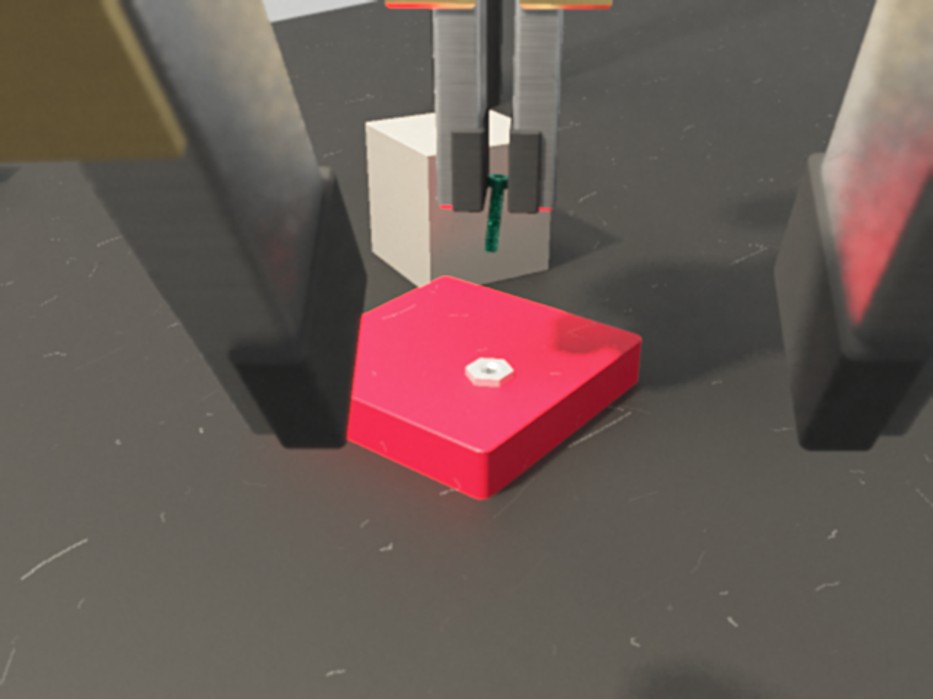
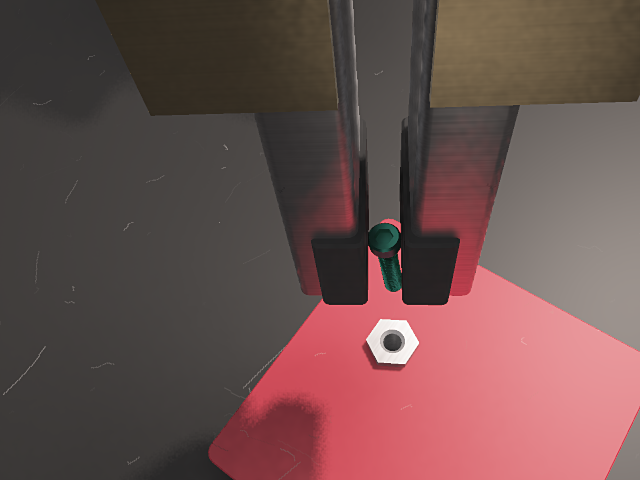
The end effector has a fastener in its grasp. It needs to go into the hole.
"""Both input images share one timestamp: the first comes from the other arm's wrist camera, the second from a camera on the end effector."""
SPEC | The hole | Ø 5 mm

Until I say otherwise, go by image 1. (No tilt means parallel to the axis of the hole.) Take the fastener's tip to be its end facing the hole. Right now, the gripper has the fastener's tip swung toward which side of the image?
Left
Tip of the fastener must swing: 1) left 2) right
2
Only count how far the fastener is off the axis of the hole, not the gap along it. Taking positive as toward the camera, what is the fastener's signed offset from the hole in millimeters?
-1.1 mm
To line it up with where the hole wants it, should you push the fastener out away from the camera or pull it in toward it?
Pull in
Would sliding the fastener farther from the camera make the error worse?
Yes
